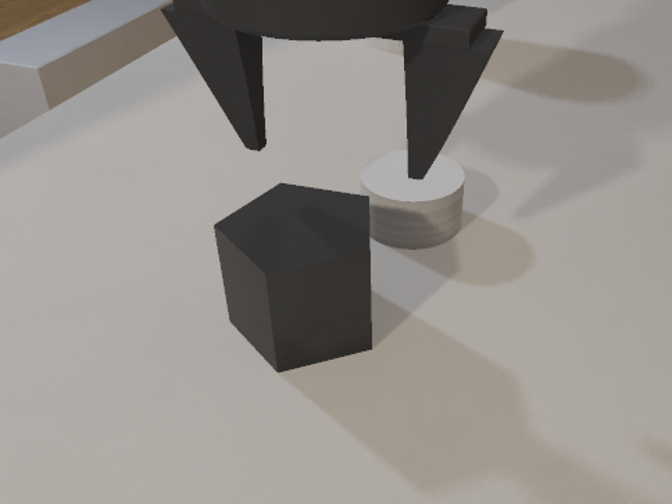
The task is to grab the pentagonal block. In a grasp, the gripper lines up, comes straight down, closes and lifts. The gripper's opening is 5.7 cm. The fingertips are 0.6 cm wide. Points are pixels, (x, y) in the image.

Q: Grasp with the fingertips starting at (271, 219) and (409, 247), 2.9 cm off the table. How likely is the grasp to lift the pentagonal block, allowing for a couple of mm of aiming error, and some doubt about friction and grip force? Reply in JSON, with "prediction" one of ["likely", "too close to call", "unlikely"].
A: {"prediction": "likely"}
